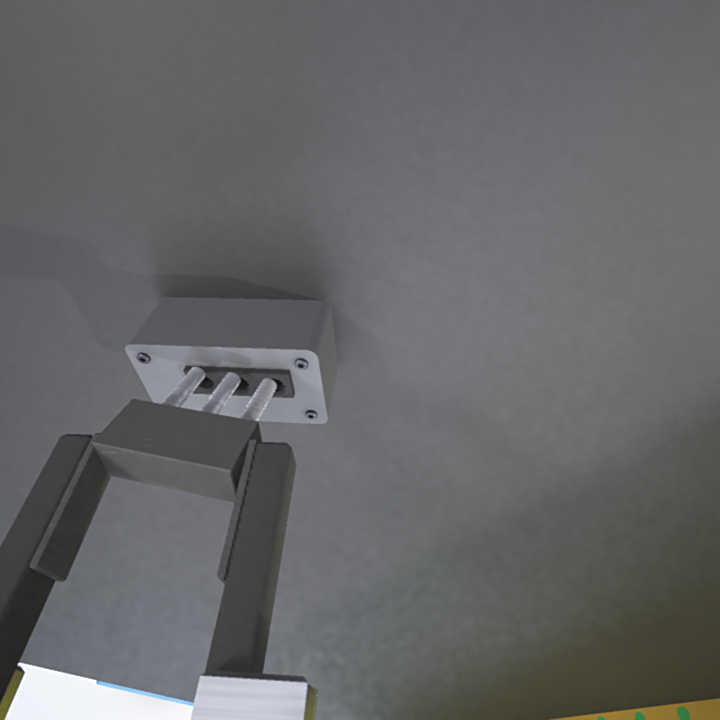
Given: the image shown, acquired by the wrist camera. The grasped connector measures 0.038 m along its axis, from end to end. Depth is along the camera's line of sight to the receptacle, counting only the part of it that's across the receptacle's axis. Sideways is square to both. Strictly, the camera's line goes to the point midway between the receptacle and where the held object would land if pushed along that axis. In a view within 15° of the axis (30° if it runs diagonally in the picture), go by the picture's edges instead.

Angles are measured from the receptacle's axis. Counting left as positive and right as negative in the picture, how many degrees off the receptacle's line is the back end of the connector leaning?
8.6°

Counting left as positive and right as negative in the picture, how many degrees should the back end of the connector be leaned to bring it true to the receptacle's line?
-8.6°

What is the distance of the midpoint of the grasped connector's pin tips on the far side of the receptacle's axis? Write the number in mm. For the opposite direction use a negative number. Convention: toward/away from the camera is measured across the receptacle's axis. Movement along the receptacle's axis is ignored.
-6.1

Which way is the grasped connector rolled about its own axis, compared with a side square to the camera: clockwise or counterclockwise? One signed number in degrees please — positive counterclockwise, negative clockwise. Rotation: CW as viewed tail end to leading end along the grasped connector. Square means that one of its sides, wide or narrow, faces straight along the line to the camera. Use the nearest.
34.3

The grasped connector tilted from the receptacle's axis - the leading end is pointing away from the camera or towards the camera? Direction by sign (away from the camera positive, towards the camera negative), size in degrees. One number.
1.4

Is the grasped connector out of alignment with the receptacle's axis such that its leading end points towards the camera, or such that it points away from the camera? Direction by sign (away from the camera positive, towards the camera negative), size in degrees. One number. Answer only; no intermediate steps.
1.4
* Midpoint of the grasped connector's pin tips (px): (233, 378)
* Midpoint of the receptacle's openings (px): (238, 385)
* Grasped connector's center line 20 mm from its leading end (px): (201, 423)
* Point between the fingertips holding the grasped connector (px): (182, 446)
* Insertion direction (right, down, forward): [0.10, -0.68, 0.73]
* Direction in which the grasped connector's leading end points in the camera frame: [0.22, -0.60, 0.77]
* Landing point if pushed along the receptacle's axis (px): (236, 371)
